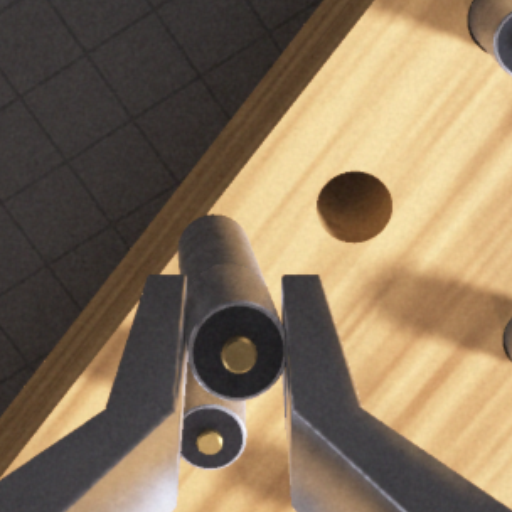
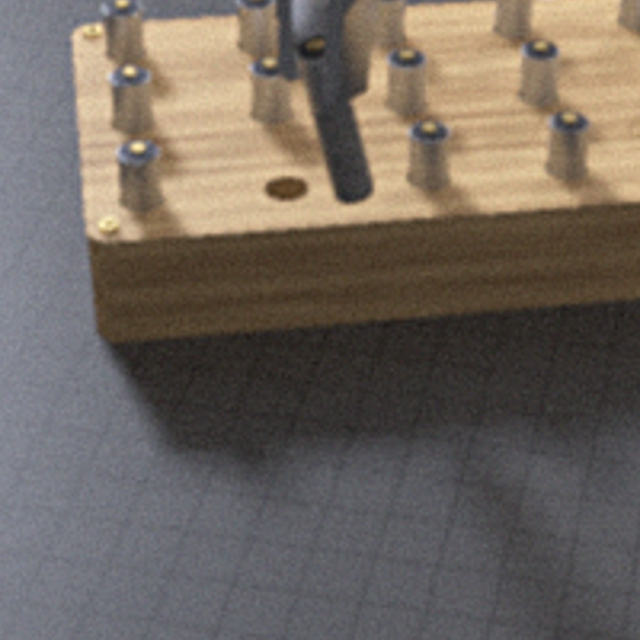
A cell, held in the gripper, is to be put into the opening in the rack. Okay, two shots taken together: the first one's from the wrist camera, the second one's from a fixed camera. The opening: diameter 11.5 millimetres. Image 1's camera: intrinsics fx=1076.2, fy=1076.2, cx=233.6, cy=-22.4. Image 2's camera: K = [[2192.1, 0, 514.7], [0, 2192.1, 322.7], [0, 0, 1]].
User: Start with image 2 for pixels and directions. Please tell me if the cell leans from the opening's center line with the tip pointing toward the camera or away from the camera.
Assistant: Away
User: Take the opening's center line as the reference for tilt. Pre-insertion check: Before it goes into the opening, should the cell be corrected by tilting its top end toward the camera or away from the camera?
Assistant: Its top end should be tilted 4.6° away from the camera.
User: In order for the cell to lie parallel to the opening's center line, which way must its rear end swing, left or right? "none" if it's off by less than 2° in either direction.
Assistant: Right
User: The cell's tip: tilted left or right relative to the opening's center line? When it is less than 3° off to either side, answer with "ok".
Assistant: Right
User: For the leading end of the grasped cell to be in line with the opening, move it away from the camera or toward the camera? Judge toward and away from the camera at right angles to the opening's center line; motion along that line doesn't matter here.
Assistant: Away
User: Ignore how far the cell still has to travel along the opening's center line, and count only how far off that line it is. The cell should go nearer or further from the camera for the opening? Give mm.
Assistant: Further, 13.0 mm.
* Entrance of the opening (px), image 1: [354, 207]
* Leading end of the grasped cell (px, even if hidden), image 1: [213, 250]
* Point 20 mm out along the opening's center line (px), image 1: [370, 267]
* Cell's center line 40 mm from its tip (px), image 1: [235, 339]
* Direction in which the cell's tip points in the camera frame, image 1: [-0.08, 0.01, 1.00]
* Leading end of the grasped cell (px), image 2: [354, 192]
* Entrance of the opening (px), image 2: [286, 188]
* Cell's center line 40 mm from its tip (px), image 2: [319, 61]
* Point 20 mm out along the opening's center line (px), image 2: [284, 121]
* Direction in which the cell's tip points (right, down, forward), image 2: [0.15, 0.73, 0.67]
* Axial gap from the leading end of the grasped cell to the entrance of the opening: 7.6 mm
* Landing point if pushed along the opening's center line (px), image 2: [354, 217]
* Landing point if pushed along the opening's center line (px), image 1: [214, 228]
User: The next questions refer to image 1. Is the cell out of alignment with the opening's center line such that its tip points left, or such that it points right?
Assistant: Left
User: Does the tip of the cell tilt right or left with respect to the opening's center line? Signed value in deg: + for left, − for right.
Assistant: 5.8
